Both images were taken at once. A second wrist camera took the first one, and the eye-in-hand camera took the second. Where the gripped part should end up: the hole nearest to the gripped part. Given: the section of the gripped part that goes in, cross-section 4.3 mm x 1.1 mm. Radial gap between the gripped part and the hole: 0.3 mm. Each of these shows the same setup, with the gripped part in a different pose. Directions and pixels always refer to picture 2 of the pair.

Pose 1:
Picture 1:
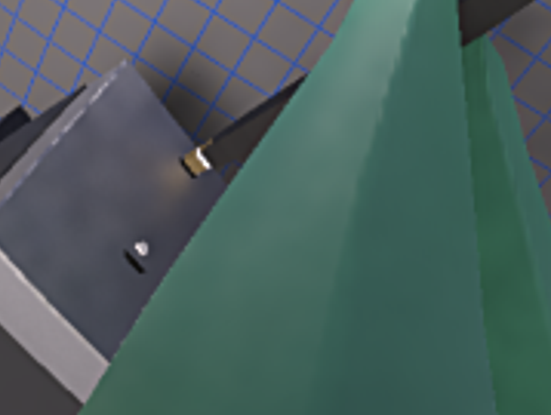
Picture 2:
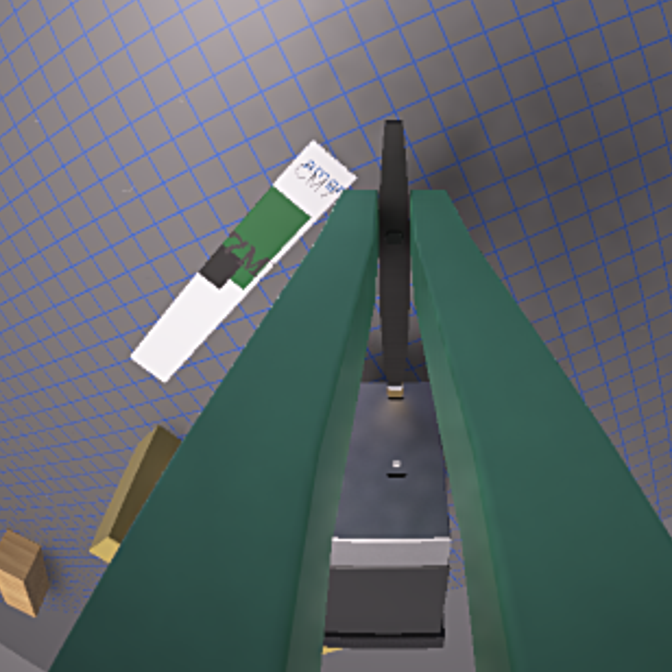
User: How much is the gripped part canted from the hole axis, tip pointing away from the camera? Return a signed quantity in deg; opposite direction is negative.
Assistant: 0
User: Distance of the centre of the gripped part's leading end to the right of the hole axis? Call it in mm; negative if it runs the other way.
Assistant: 0
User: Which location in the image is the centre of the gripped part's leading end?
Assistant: [395, 396]
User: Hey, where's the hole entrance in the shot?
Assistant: [395, 398]

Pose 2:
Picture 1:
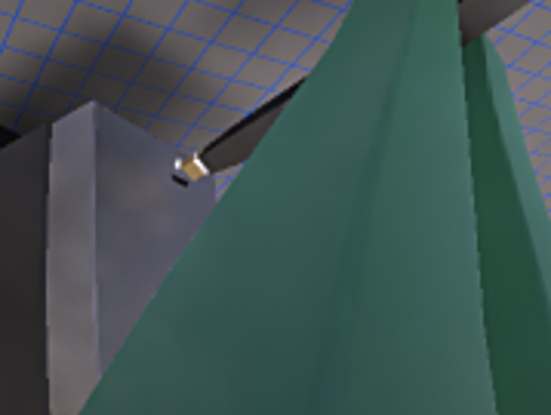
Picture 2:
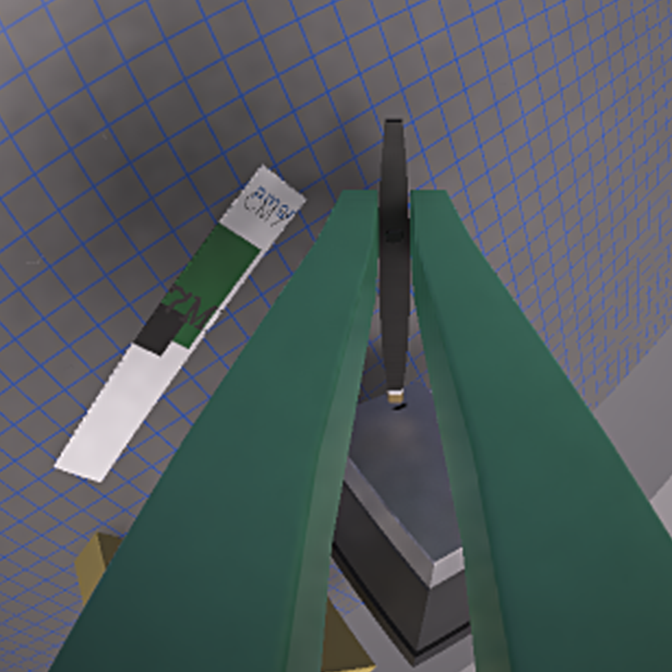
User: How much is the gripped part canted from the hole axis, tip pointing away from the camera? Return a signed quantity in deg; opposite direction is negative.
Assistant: -2
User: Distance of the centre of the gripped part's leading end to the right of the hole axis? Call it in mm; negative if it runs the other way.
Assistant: -2
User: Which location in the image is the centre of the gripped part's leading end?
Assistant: [395, 400]
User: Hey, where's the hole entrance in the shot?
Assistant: [400, 406]

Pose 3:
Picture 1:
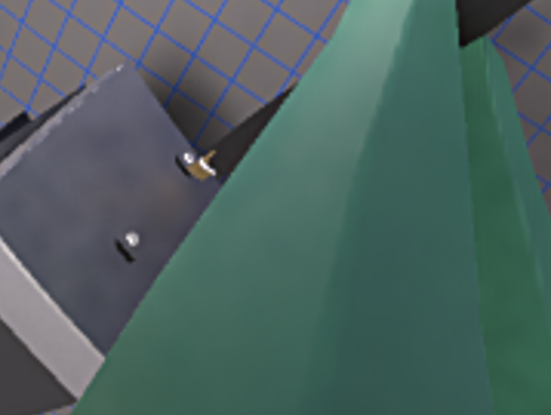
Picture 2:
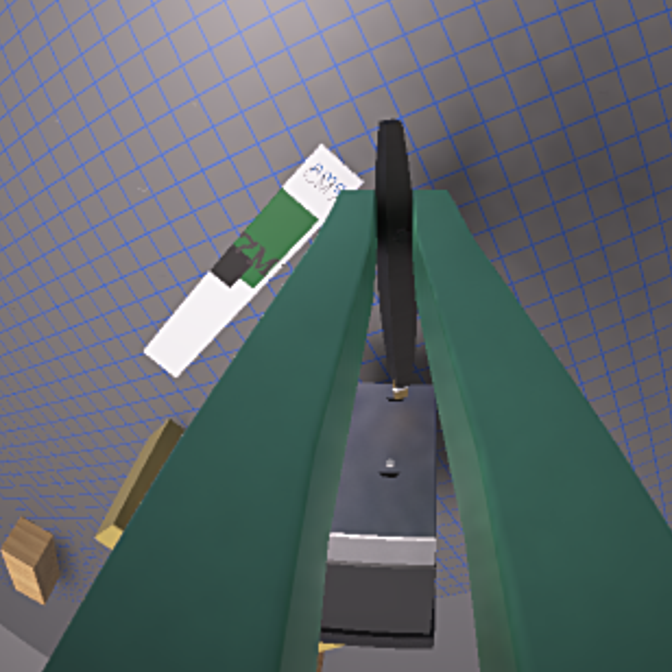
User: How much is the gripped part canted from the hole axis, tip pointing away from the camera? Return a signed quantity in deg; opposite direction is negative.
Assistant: 0
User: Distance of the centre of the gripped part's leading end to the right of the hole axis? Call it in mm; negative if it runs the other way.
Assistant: 2
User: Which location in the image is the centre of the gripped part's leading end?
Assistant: [401, 396]
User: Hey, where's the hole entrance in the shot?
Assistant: [395, 399]

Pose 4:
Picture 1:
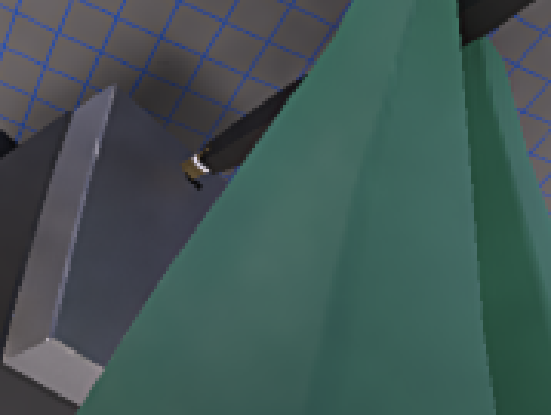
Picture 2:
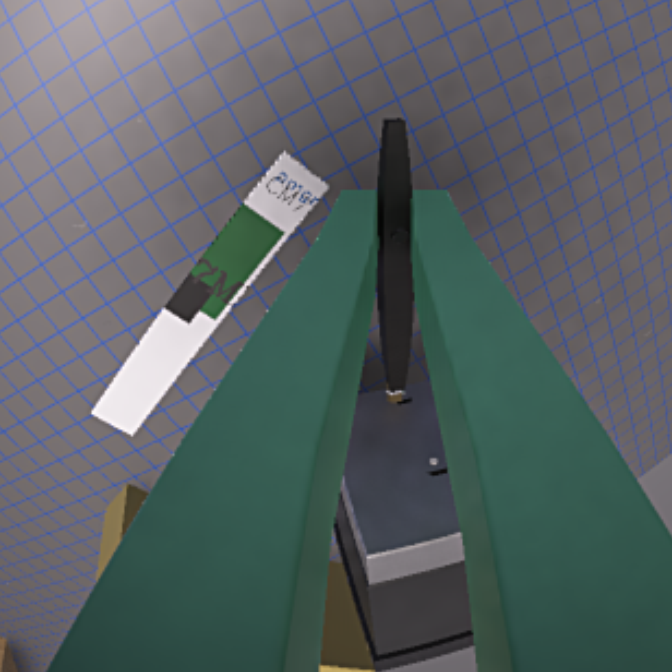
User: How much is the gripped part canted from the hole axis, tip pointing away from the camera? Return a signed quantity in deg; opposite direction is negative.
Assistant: 0
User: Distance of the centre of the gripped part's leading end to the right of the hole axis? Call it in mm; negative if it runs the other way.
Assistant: -2
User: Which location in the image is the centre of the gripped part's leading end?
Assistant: [395, 400]
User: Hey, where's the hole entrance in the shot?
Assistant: [404, 401]
